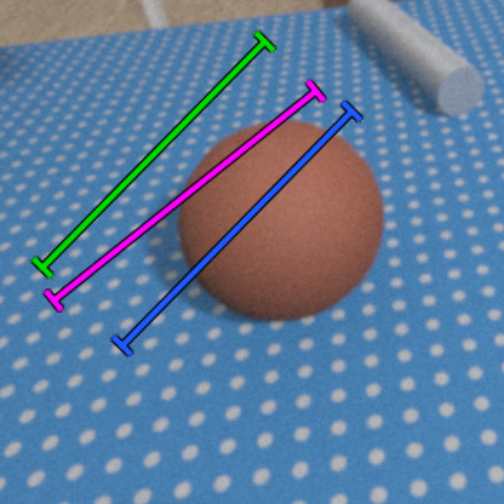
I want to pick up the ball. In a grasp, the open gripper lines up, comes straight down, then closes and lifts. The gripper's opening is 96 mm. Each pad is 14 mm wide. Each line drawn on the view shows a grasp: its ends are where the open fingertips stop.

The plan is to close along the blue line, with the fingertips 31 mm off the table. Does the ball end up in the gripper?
Yes.
